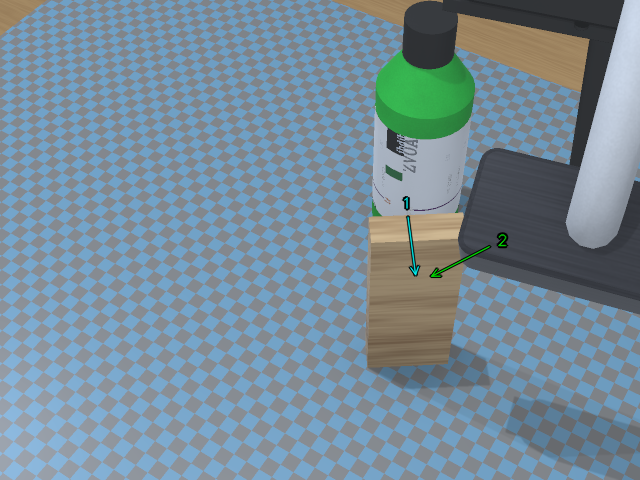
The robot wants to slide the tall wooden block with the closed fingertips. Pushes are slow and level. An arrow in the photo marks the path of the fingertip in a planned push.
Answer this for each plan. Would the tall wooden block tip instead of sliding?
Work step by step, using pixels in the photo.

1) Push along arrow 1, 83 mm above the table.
Center of mass: (411, 296)
Path: (408, 216) to (415, 274)
The push is 83 mm up, and the edge of the base is 8 mm past the center of mass.
Tipping takes table friction over about 0.1, and most tables have more.
Answer: Yes
